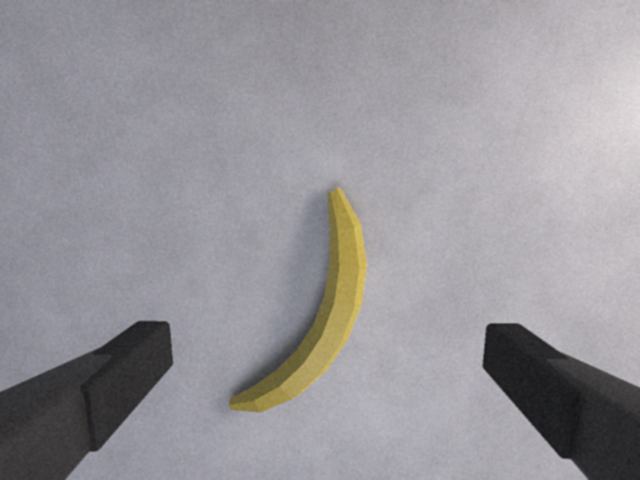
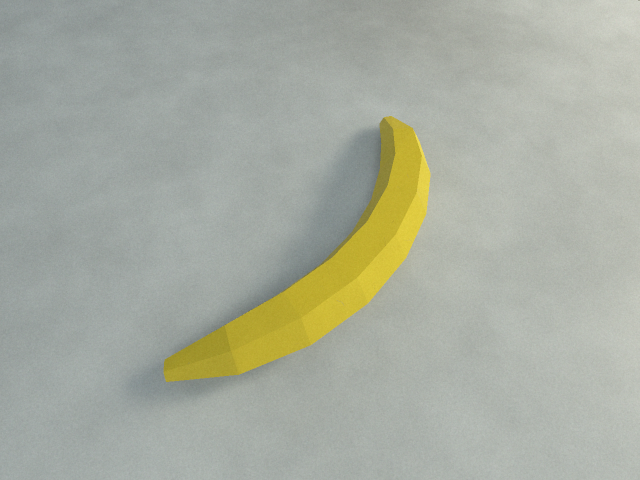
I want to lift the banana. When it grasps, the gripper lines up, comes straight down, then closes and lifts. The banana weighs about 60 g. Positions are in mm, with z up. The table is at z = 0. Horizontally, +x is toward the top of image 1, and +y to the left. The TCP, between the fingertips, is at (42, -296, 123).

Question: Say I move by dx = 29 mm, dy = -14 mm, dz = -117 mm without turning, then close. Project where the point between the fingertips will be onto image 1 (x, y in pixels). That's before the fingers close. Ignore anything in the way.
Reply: (348, 215)

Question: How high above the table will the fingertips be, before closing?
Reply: 6 mm

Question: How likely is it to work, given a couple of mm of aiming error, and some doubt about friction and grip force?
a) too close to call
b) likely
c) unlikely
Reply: b

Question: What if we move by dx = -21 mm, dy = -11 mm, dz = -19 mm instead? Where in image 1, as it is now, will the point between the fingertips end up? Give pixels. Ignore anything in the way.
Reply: (356, 371)

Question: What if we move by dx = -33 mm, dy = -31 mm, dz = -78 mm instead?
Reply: (381, 331)

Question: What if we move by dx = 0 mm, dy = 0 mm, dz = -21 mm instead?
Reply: (326, 316)

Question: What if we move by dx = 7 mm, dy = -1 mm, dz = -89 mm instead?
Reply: (328, 256)
